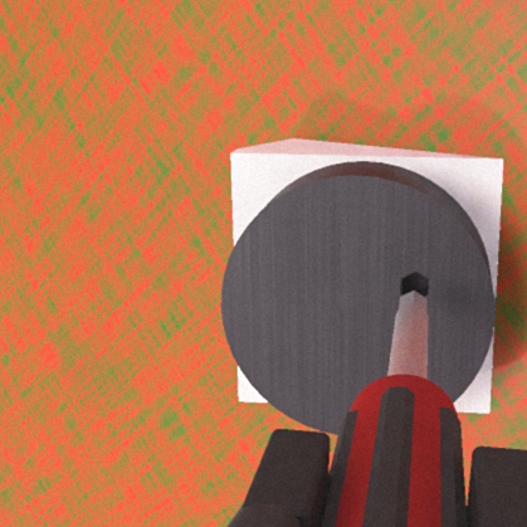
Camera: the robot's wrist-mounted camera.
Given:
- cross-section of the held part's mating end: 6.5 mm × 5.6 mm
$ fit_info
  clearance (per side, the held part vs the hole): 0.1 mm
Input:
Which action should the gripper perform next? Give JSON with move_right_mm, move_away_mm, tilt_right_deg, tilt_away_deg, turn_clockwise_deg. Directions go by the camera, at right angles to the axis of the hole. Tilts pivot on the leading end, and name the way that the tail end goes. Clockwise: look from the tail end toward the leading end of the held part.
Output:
{"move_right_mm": 0.0, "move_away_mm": -0.1, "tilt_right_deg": -1, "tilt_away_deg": 1, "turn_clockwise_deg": -3}
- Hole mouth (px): (415, 287)
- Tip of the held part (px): (413, 304)
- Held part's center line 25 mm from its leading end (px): (409, 344)
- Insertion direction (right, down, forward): [0.10, -0.29, 0.95]
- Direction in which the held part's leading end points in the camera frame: [0.09, -0.27, 0.96]
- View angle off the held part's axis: 17°
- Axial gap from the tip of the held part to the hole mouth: 0.0124 m
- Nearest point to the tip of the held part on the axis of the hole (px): (413, 304)
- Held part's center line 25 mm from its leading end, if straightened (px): (407, 346)
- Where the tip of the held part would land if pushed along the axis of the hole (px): (415, 287)
